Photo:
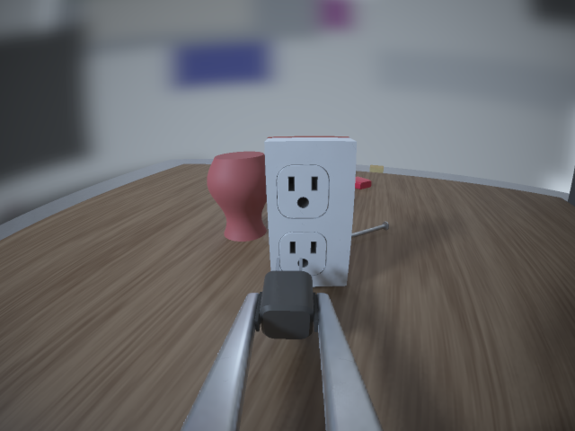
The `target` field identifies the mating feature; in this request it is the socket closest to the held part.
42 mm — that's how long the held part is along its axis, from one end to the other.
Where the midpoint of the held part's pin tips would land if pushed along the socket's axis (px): [289, 257]
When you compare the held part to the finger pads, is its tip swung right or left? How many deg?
Right, 1°
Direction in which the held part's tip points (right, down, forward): [0.04, -0.49, 0.87]
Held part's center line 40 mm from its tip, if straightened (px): [287, 315]
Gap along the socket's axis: 12.1 mm
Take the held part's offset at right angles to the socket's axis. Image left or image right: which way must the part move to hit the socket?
Image right
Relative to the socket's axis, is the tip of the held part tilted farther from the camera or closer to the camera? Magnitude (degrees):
Closer, 8°
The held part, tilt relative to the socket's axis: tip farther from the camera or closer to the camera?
Closer
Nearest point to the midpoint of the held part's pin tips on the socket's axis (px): [303, 265]
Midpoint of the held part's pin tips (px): [289, 268]
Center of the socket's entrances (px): [303, 255]
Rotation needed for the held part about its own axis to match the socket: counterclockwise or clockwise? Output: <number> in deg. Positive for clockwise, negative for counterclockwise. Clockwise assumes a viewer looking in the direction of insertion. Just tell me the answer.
-1
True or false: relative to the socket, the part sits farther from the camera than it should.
True
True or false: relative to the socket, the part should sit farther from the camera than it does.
False
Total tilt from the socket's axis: 8°
